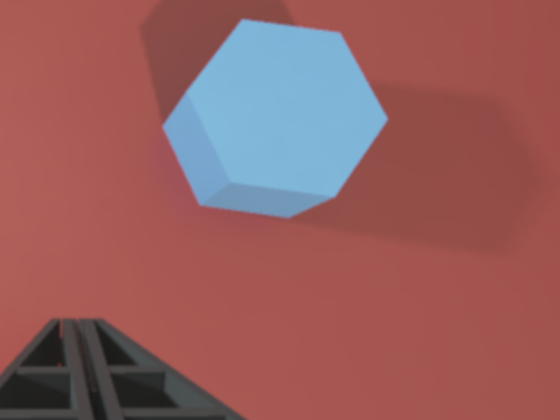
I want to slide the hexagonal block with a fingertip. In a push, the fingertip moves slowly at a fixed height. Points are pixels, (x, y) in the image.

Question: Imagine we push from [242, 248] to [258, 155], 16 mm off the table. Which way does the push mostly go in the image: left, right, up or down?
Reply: up

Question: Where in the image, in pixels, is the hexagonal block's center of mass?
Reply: [266, 123]

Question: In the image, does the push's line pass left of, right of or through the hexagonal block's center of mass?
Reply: Through it

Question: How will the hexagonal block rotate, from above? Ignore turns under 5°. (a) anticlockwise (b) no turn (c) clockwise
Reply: b
